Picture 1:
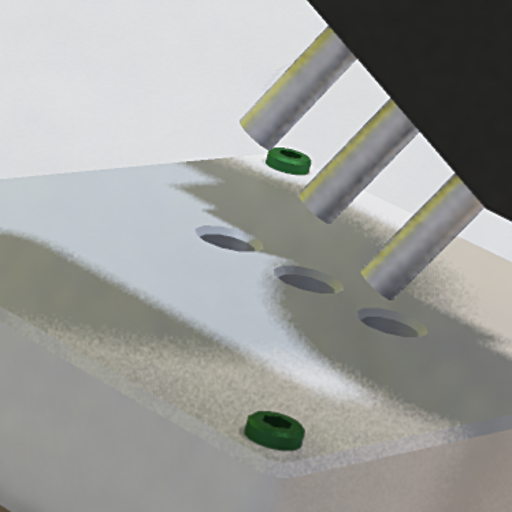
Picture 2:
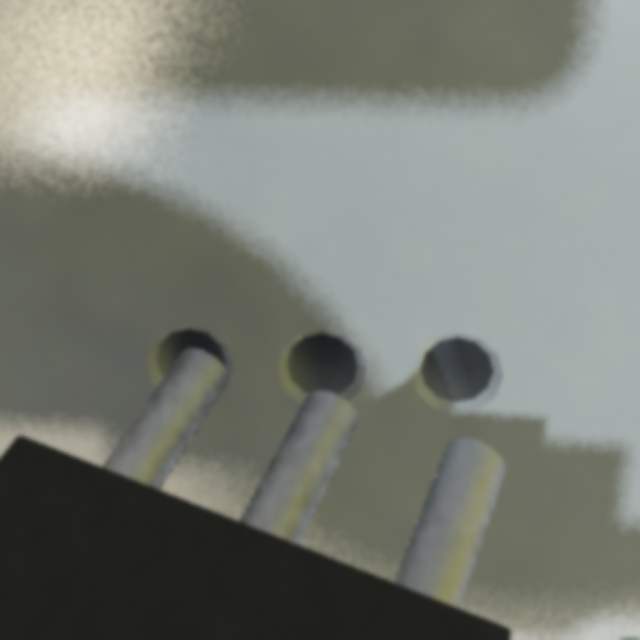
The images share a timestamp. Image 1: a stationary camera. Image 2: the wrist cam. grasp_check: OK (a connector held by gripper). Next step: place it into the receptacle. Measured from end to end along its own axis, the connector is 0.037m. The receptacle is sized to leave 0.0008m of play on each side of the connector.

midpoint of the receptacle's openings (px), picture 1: x=308, y=279
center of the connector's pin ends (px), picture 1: x=314, y=208
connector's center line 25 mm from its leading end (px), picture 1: x=478, y=39
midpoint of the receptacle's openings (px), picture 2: x=321, y=369
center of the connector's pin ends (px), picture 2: x=331, y=411
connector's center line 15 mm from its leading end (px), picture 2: x=249, y=571
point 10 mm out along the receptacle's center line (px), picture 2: x=316, y=433
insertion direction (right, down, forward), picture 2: [0.09, -0.25, 0.96]
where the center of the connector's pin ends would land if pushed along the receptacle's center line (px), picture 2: x=334, y=362
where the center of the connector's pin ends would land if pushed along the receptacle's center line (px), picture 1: x=296, y=276
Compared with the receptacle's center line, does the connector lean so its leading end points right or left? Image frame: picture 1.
left
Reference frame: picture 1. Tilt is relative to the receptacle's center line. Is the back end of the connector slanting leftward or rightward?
It slants rightward.
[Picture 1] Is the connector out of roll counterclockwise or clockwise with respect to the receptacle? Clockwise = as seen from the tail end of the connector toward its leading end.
clockwise
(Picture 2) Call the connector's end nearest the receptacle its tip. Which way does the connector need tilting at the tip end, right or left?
Left
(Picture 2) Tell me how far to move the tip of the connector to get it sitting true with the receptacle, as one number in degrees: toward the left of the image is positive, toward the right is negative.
19.7°
